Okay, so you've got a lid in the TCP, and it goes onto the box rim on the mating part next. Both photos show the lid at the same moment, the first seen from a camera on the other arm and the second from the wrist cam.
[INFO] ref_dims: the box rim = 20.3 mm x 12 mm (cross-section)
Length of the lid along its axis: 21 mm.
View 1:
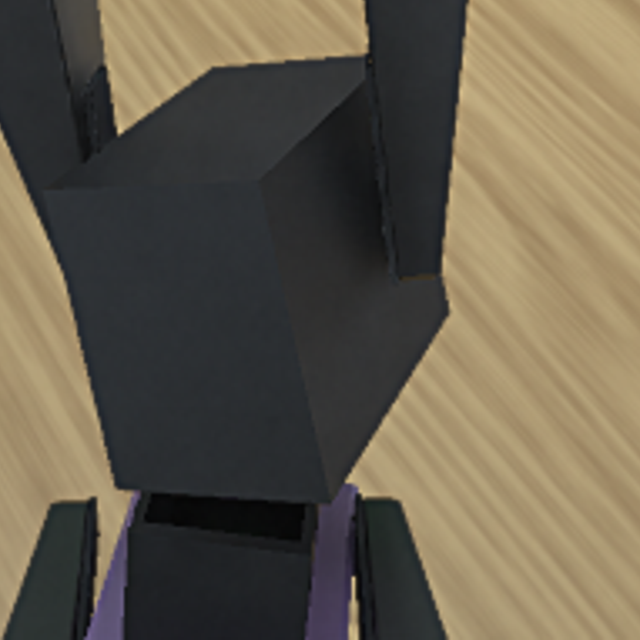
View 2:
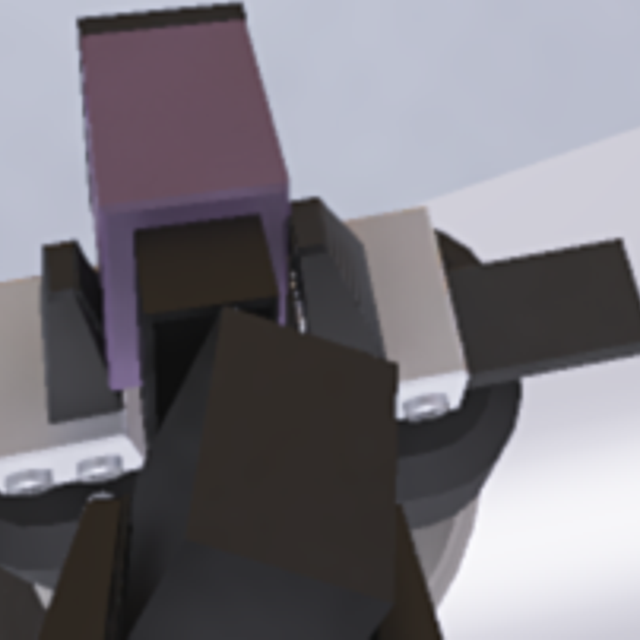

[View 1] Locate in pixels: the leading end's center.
[296, 398]

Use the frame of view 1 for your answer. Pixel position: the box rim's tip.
[238, 452]

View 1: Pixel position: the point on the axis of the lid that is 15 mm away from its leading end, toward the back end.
[251, 200]

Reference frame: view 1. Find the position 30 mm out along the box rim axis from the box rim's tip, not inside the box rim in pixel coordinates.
[266, 54]

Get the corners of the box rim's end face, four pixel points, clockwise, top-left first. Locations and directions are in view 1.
[179, 367], [330, 385], [310, 555], [127, 532]

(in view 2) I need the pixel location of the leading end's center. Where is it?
[263, 416]

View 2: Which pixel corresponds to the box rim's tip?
[212, 379]

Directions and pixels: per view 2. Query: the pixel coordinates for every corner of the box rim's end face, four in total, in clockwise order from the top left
[143, 314], [280, 295], [274, 438], [150, 458]

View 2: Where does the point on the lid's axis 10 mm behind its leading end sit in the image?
[250, 520]

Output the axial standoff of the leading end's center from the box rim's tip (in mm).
4.7

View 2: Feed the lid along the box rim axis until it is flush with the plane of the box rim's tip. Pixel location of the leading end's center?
[254, 372]

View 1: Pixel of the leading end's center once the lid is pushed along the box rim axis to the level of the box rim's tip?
[291, 457]

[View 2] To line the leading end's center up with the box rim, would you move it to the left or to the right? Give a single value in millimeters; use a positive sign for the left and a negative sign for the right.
3.8

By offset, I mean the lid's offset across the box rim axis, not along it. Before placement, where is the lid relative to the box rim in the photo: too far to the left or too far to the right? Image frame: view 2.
It's too far to the right.

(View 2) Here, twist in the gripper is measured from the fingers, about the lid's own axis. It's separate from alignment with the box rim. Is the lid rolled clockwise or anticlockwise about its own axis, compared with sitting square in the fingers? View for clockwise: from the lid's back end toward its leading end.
clockwise

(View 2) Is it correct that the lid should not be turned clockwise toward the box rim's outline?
Yes

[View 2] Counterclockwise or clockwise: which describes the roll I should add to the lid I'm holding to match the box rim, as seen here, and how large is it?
Counterclockwise, 19°.

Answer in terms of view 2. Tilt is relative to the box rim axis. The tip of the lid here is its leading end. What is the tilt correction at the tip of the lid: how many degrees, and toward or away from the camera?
4° toward the camera

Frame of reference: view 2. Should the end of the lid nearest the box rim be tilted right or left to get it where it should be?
left

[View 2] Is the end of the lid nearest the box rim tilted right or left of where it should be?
right

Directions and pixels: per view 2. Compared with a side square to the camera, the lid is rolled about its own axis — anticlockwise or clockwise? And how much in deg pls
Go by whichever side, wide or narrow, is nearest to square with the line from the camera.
15° clockwise
